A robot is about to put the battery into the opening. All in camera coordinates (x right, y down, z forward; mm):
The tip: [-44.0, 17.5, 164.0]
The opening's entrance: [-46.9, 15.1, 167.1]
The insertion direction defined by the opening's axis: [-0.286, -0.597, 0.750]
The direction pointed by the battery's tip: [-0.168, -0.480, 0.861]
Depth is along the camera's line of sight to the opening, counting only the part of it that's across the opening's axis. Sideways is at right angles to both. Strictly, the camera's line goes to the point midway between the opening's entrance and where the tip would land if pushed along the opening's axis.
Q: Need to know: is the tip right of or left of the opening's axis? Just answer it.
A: Right

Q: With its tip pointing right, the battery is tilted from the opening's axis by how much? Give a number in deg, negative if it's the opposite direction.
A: 7

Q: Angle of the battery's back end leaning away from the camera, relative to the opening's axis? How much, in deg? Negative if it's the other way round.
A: -9
